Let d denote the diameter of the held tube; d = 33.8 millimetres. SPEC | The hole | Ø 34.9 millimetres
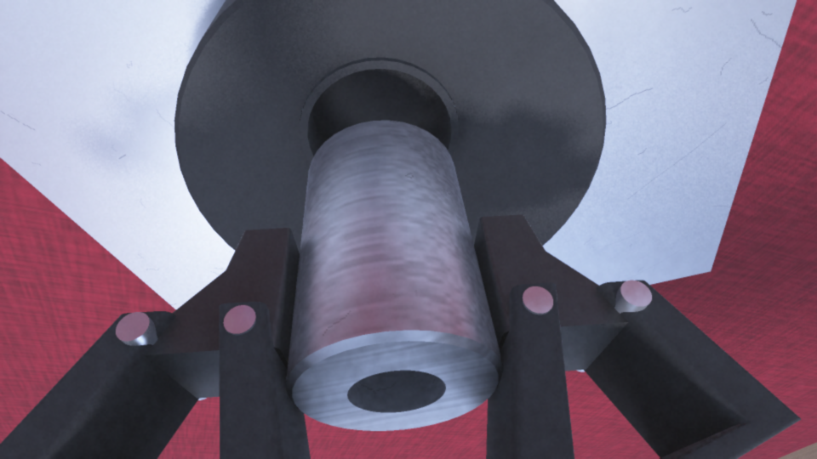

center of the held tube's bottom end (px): (382, 183)
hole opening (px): (380, 137)
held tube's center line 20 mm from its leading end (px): (387, 248)
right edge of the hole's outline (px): (451, 134)
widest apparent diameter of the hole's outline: 144 px
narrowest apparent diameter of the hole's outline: 123 px
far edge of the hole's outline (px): (383, 192)
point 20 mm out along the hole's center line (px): (383, 189)
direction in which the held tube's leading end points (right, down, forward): [-0.08, -0.73, 0.68]
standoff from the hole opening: 12.3 mm
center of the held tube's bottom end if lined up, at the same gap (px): (382, 168)
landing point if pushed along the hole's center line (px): (381, 152)
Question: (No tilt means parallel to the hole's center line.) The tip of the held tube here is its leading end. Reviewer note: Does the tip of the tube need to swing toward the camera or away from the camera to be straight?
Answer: The tip needs to swing 2° away from the camera.
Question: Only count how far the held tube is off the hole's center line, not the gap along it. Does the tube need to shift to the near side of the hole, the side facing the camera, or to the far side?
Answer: near
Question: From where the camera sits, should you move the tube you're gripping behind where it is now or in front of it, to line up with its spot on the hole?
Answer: In front
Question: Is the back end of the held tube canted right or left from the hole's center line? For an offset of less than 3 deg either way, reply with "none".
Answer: none
